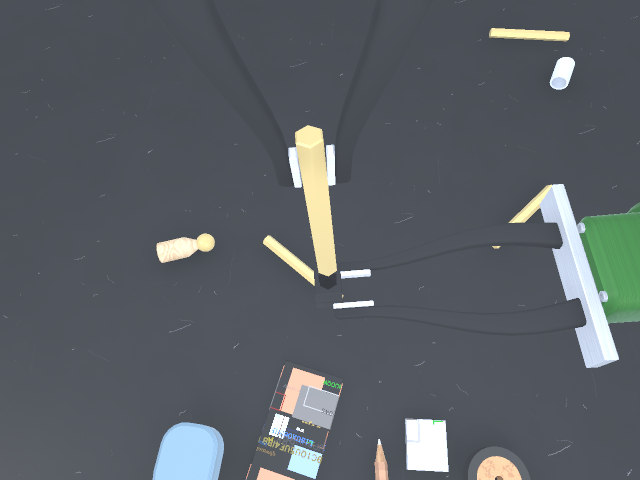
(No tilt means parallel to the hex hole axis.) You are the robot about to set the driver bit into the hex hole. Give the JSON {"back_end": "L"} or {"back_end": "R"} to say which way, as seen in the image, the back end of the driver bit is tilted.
{"back_end": "L"}
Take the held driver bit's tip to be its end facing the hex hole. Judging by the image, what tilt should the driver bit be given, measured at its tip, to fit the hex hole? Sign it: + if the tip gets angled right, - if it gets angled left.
-2°
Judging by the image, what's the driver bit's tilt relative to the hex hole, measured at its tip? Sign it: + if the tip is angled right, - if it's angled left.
2°
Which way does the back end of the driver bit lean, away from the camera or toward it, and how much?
Away from the camera, 7 degrees.
